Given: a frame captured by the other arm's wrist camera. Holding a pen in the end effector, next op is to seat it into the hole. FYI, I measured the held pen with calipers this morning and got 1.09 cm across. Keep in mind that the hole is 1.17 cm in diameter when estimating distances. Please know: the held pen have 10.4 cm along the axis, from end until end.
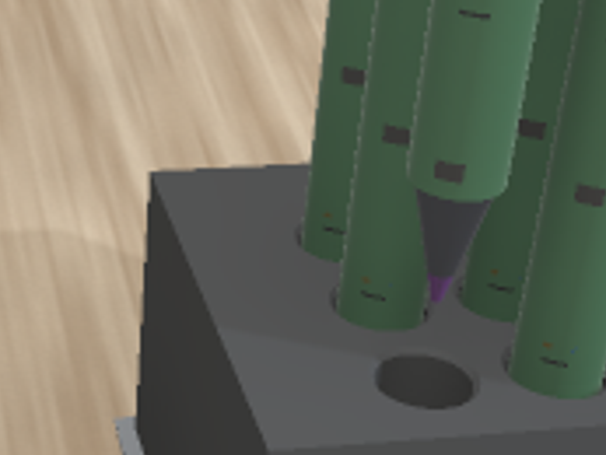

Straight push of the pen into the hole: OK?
Yes. It's lined up and straight, so slide it straight in.

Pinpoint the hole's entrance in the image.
x=424, y=376

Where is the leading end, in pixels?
x=436, y=300

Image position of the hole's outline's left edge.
x=374, y=368

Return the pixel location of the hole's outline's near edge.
x=419, y=404

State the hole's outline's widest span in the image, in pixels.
101 px

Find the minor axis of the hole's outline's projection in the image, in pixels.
54 px

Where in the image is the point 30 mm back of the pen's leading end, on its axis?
x=475, y=58

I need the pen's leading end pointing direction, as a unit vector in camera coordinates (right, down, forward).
[-0.02, 0.85, 0.52]

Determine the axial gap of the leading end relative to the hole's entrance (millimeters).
11 mm

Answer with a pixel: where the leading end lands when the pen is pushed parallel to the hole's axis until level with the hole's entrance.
x=423, y=378

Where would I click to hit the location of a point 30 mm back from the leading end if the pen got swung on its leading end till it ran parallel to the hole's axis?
x=476, y=58
